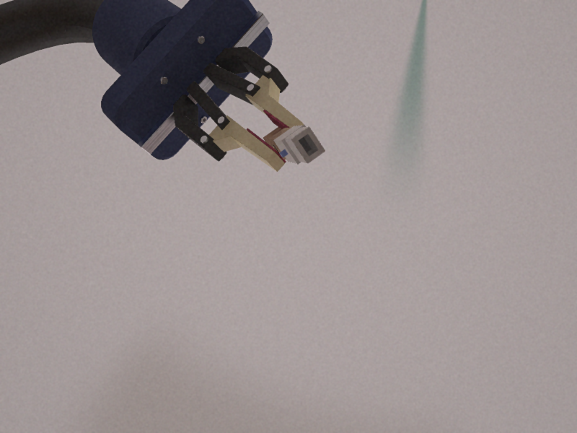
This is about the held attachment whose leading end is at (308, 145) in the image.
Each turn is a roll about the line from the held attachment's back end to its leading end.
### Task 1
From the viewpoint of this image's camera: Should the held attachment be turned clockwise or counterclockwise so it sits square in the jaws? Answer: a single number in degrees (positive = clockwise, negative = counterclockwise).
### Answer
-13
